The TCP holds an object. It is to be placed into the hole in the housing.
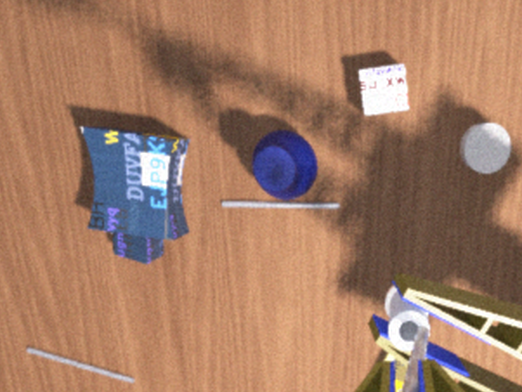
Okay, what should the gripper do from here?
Tilt the object's tail end 4.6 degrees right and 3.4 degrees farther from the camera, pivoting on its tip. Shift the object 0.41 cm left. Then slide it straight in.
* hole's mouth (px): (408, 331)
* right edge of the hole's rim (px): (419, 330)
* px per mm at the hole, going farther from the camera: 3.1
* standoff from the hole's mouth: 0.25 cm
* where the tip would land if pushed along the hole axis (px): (422, 329)
